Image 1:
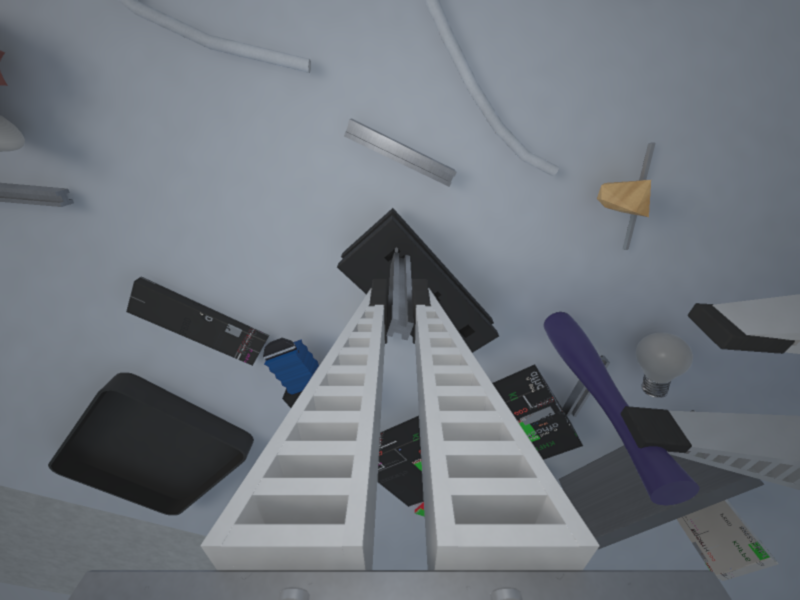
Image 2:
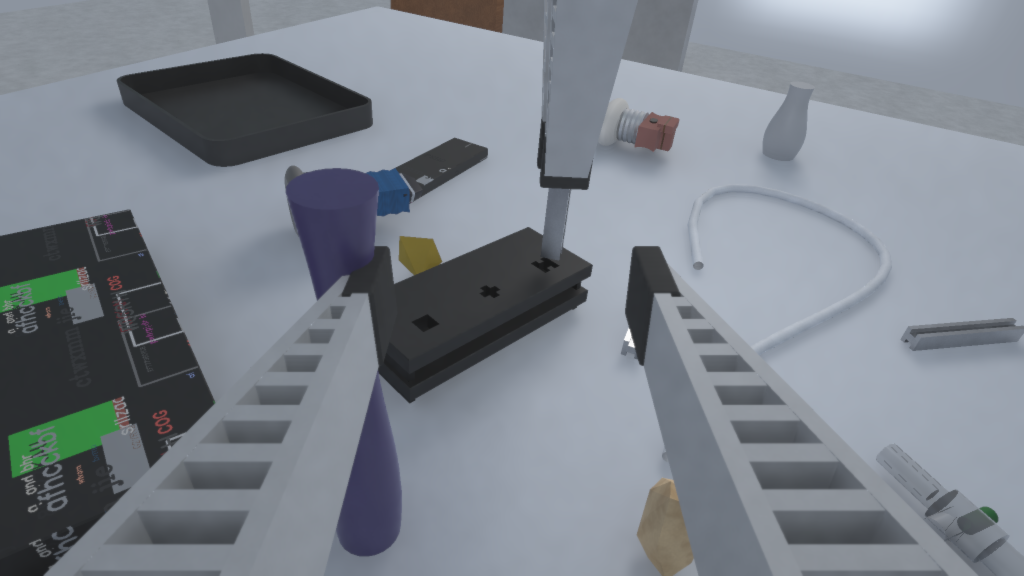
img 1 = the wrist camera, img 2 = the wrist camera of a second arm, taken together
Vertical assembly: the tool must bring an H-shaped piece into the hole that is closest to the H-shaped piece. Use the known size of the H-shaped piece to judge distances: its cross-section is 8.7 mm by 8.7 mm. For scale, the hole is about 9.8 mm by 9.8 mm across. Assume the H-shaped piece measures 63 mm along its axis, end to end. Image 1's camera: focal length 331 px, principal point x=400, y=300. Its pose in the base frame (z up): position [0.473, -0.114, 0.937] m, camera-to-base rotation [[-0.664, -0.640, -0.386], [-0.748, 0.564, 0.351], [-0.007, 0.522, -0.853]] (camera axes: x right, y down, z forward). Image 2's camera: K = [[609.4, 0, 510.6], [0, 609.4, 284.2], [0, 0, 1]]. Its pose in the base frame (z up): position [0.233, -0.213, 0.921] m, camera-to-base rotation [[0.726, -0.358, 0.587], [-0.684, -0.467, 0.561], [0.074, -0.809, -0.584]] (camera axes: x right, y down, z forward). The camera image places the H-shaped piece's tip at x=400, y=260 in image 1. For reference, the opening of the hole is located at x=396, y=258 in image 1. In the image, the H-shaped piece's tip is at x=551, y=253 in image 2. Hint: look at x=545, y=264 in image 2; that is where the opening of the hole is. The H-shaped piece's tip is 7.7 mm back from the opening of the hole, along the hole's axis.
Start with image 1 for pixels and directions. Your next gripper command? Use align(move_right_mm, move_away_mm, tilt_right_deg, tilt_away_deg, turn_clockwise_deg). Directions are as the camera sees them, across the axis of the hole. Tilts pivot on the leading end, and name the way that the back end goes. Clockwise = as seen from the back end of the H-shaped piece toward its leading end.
align(-2.3, 2.1, 0, 0, 32)
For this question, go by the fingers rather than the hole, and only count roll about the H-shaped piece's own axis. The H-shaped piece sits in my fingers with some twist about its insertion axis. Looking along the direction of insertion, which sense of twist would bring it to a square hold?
Counterclockwise
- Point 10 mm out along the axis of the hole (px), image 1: x=395, y=265
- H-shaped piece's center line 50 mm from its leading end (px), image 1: x=400, y=310
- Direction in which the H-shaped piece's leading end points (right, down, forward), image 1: [0.00, -0.52, 0.85]
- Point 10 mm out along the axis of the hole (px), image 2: x=547, y=246
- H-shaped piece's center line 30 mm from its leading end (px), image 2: x=559, y=195
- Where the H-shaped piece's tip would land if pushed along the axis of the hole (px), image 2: x=549, y=267
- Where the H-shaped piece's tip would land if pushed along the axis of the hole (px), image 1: x=400, y=255
